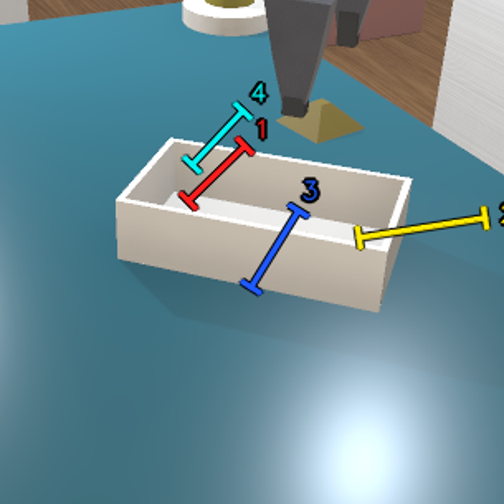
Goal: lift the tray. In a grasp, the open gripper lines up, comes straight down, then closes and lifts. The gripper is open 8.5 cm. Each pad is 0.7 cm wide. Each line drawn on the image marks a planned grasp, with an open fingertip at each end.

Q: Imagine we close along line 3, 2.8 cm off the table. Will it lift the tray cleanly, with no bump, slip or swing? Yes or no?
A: Yes
